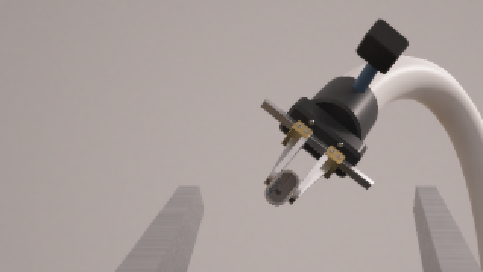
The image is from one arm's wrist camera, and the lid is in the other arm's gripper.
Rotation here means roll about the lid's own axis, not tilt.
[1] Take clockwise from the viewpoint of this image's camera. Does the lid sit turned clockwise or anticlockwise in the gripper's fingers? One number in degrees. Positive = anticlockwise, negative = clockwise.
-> -4

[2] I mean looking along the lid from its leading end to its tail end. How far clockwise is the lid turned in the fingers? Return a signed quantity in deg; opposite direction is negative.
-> +4
